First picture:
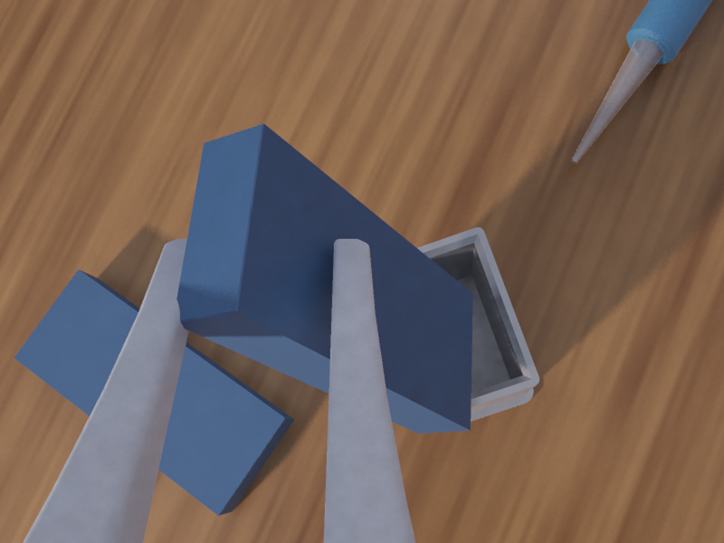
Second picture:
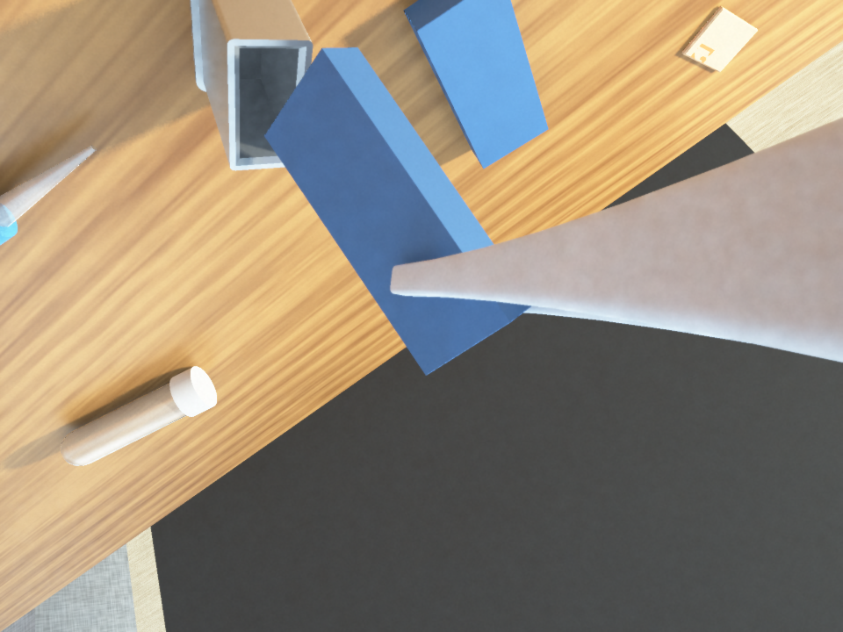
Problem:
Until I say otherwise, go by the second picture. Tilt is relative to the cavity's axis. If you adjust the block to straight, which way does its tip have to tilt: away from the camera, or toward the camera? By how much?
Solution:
Away from the camera, 26 degrees

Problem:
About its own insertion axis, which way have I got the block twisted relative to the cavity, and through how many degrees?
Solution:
Clockwise, through 18 degrees.

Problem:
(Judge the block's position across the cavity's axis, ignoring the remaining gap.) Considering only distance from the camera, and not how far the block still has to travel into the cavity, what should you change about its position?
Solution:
Move it farther from the camera

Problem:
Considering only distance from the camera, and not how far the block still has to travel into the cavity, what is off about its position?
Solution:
It is too close to the camera

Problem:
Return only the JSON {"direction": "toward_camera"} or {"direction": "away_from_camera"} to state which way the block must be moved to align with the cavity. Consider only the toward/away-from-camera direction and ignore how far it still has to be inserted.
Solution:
{"direction": "away_from_camera"}

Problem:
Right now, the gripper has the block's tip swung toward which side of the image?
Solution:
Left

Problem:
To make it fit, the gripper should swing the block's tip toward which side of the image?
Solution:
Right

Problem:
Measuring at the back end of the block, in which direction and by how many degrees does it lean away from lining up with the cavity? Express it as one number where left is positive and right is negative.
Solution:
-11°

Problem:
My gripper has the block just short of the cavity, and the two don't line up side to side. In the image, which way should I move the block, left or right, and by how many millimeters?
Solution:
Left, 10.6 mm

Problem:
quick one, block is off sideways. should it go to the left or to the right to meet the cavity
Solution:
to the left

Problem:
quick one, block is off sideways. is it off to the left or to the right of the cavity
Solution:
to the right
